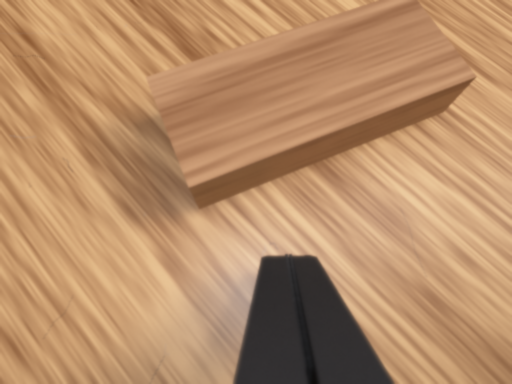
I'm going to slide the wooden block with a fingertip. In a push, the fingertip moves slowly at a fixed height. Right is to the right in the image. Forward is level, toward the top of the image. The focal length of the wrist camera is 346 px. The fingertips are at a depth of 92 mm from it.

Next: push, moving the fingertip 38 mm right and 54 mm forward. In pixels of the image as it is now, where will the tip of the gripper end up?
(400, 94)

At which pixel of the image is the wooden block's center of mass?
(307, 96)

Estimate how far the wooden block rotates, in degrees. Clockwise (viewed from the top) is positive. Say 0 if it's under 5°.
-14
